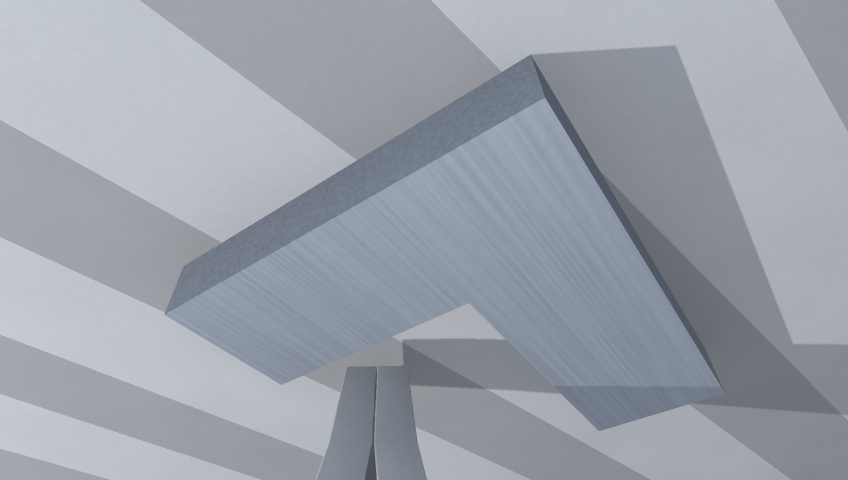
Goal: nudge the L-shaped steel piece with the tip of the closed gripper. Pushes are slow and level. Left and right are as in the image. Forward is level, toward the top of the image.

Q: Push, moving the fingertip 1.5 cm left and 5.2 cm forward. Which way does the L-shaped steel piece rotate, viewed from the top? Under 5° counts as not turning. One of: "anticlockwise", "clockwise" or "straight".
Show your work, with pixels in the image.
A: The push goes from (379, 389) to (268, 221).
In the image, it goes mostly up.
The center of mass is at (488, 288). Projected to the push's height, it's at (489, 295).
The push's line passes left of the center of mass.
Pushing up, left of the center of mass, turns it clockwise.
Answer: clockwise
